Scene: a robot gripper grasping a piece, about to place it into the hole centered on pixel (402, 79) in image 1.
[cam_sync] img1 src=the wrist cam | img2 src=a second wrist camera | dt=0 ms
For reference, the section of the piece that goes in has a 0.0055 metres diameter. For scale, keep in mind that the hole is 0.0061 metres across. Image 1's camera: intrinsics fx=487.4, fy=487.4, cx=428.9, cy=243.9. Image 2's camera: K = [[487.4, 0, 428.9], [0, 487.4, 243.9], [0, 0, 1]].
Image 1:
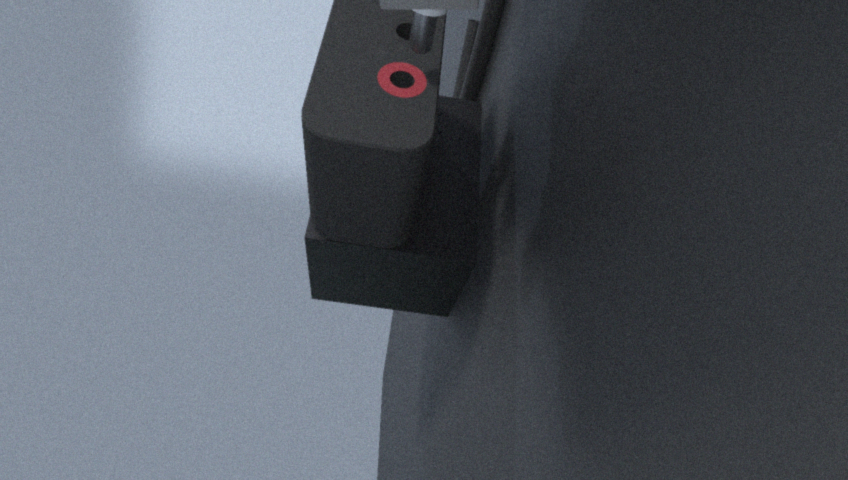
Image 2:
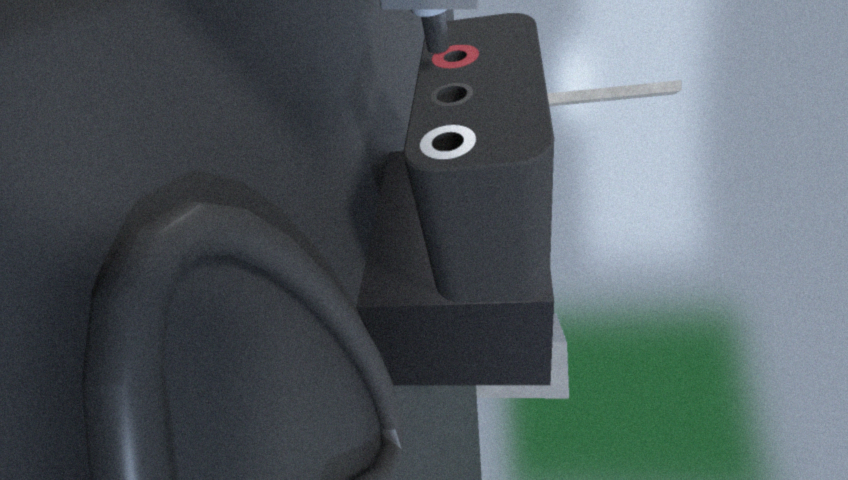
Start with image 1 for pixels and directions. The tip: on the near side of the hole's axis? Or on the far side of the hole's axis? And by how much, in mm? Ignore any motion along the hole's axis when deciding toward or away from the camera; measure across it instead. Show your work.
Image 1: tip at [419, 49], hole at [402, 79]
Image 2: tip at [439, 49], hole at [455, 56]
Let g be the gap along the axis, d the offset away from image 1's camera, and s the offset to the right in image 1
s ≈ 3.0 mm
In image 1 it looks 7.5 mm out along the axis: 0.75 g + 0.66 d - 0.01 s = 7.5
In image 2 it looks 2.0 mm out along the axis: 0.9 g - 0.44 d + 0.05 s = 2.0
Solving: g = 4.9 mm, d = 5.8 mm
Answer: Far side, 5.8 mm
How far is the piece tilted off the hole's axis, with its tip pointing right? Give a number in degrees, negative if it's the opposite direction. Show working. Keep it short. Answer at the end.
Tip at [419, 49]
10 mm back along its center line: [426, 8]
If it were straight, that would be at [426, 11]
The difference has a component of 0.2 px right
At about 4.53 px/mm, that's 0.2 / 4.53 = 0.0 mm
Its tail end leans asin(0.0 / 10) = 0° that way
Answer: 0
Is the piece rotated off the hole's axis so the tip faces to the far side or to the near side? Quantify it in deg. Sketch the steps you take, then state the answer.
If it were straight, the piece would be seen about 52° from end-on
It's seen about 58° from end-on
Its tail end leans 58 - 52 = 6° to the far side, so its tip points to the near side
Answer: Near side, 6°
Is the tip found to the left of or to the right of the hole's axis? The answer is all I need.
Right
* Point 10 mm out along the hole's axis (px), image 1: [407, 44]
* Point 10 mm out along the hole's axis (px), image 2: [450, 16]
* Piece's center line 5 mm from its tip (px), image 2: [435, 30]
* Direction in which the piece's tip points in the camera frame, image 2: [0.17, 0.59, 0.79]
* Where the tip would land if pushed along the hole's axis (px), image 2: [441, 69]
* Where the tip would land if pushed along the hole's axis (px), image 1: [417, 65]
